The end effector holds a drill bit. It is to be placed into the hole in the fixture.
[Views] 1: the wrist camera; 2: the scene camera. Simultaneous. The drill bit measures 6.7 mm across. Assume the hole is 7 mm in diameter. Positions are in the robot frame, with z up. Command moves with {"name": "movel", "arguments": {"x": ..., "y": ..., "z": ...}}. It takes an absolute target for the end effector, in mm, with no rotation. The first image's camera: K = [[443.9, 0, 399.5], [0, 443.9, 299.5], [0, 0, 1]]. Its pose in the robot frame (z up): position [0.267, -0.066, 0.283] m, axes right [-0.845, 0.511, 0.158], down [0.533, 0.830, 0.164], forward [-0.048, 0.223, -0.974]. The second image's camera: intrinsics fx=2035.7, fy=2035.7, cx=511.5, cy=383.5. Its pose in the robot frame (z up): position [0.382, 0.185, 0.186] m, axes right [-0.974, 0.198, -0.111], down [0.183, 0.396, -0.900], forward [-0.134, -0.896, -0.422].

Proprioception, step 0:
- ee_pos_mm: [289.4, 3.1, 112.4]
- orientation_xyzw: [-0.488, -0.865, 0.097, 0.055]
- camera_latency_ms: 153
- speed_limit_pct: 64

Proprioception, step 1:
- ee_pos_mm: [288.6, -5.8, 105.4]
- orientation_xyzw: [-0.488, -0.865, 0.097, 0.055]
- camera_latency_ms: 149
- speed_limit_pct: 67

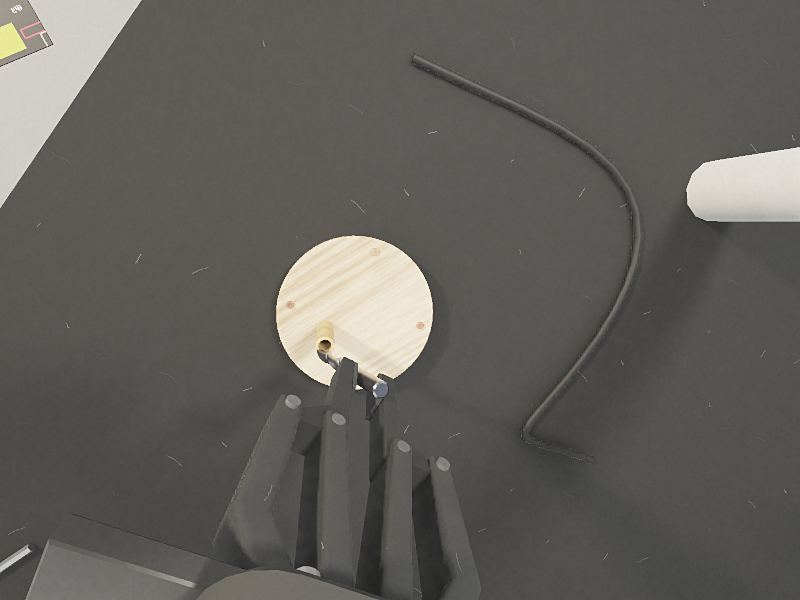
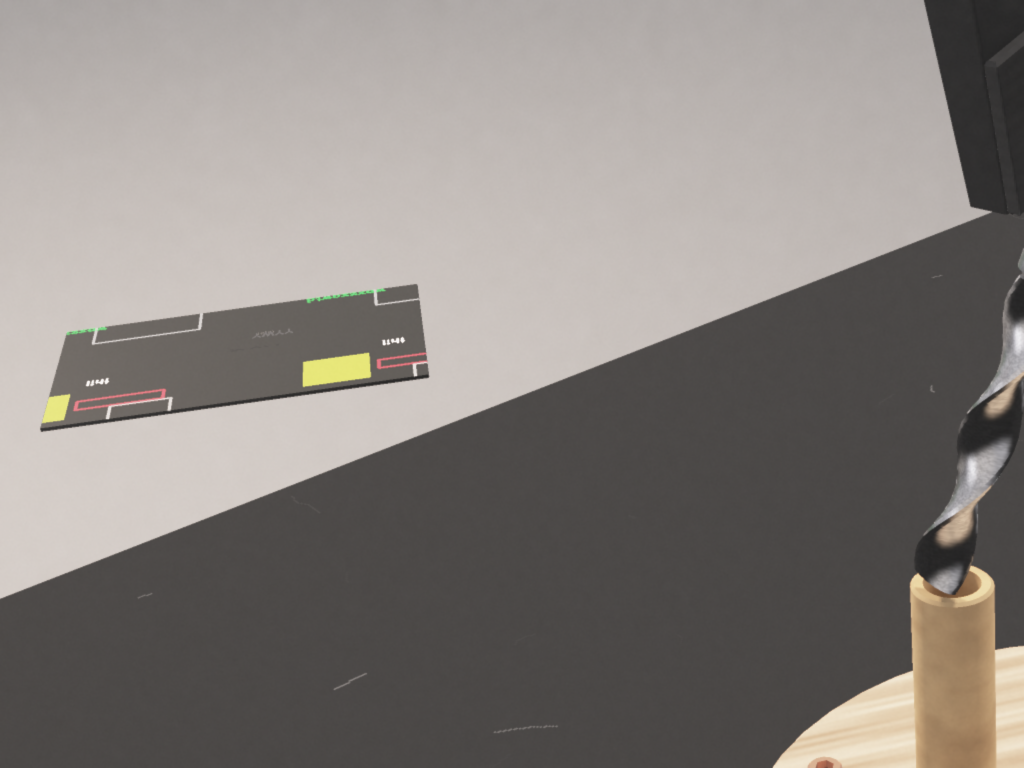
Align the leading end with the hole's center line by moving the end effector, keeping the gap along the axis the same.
{"name": "movel", "arguments": {"x": 285.8, "y": -7.6, "z": 105.4}}
